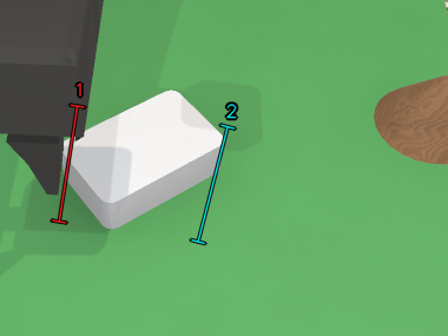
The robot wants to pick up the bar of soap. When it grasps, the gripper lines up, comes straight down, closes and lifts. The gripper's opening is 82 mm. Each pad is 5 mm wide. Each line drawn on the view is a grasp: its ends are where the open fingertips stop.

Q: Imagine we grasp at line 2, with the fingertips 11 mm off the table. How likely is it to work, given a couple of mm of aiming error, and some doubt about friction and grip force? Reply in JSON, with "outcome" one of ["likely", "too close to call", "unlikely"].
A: {"outcome": "unlikely"}
